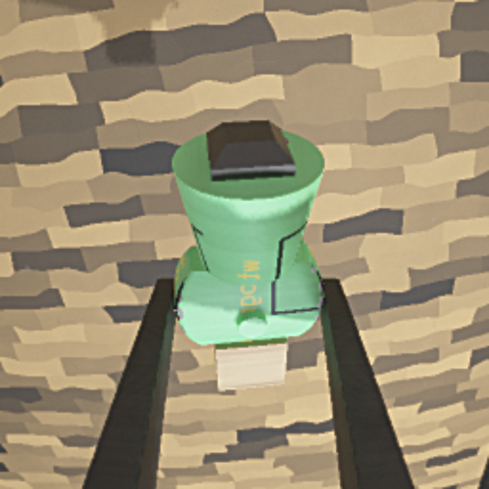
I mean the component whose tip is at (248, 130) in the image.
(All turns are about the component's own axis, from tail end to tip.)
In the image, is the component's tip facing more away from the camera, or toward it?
Toward
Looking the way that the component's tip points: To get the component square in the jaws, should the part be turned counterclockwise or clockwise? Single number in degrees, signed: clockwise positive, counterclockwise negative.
-7
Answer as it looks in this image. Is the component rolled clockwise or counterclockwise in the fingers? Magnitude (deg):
Counterclockwise, 7 degrees
